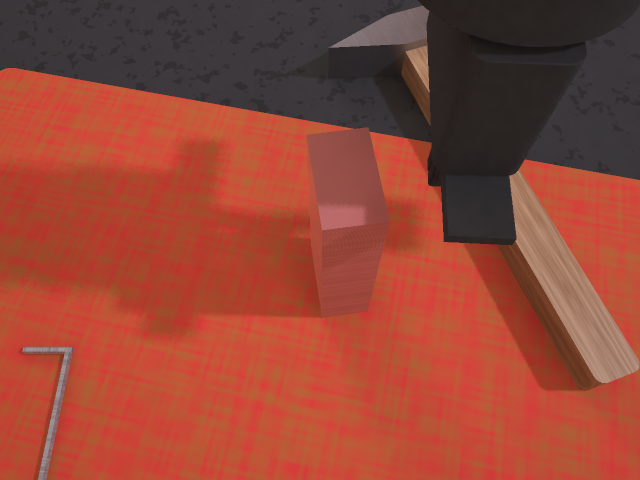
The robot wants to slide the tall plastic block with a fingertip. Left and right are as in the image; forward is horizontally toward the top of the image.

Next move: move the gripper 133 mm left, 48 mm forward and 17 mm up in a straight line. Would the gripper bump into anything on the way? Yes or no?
Yes
